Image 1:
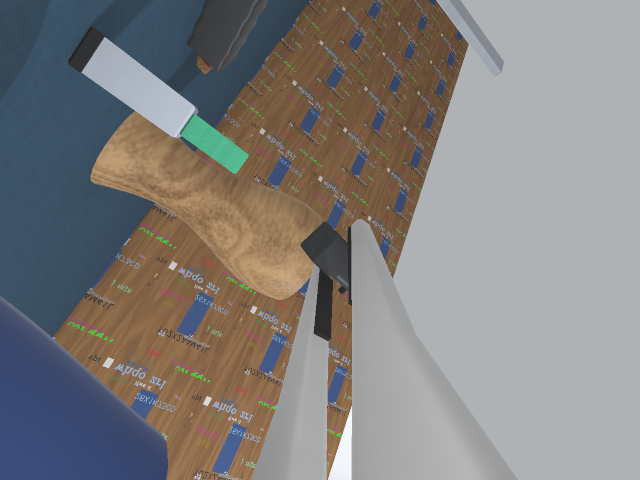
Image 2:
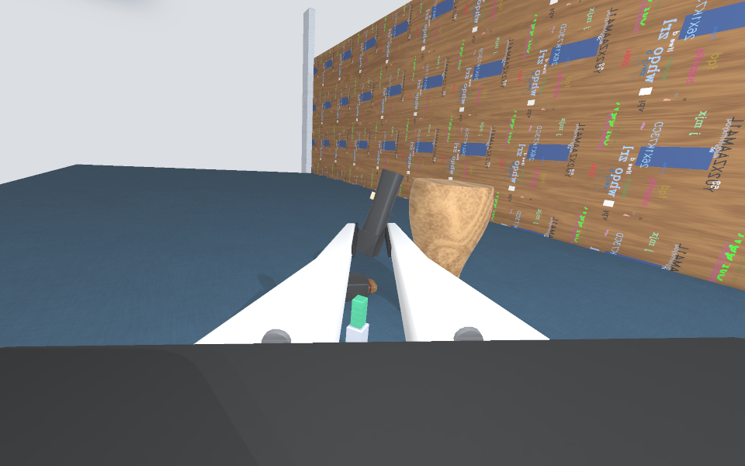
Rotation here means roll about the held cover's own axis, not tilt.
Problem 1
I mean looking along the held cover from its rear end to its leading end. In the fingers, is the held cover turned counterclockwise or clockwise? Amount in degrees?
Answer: clockwise, 23°
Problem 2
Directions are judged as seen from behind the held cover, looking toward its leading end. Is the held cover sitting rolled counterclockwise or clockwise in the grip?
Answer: clockwise
